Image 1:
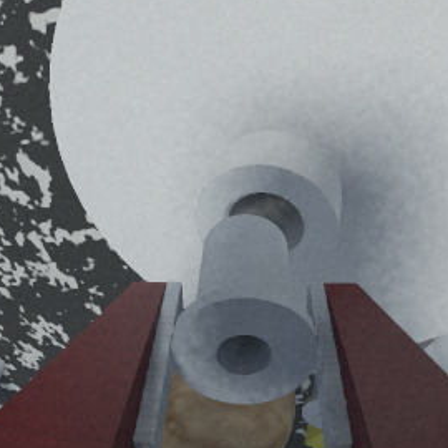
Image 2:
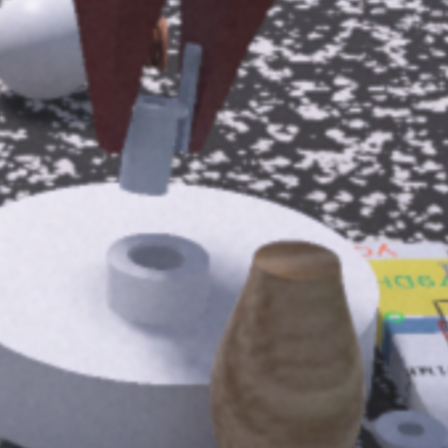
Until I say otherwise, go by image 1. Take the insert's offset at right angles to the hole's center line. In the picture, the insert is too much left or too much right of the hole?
Too much left

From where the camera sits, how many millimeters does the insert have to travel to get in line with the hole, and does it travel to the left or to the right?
1.8 mm, to the right

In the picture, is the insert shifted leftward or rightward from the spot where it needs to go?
It's shifted leftward.

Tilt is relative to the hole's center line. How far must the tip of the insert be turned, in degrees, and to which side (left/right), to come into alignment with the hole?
9 degrees, right

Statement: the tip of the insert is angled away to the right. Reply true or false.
false

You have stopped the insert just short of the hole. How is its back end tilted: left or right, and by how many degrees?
Right, 9°

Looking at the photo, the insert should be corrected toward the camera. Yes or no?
No

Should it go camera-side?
No.

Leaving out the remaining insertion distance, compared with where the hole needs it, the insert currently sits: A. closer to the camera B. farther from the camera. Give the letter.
A

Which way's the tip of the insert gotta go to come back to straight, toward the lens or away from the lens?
Toward
